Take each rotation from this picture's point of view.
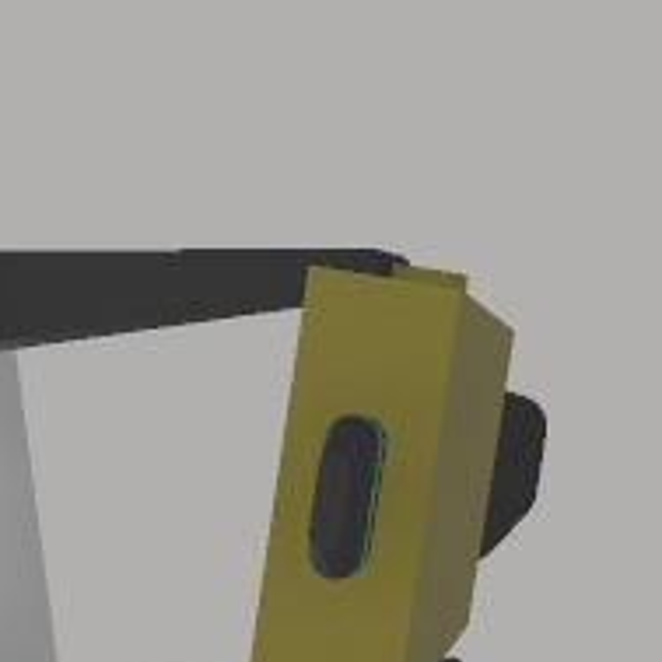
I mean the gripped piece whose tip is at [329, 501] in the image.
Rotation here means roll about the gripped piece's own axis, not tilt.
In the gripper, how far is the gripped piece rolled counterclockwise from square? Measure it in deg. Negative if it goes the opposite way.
-17
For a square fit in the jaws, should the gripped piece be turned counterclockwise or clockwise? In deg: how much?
Counterclockwise, 17°
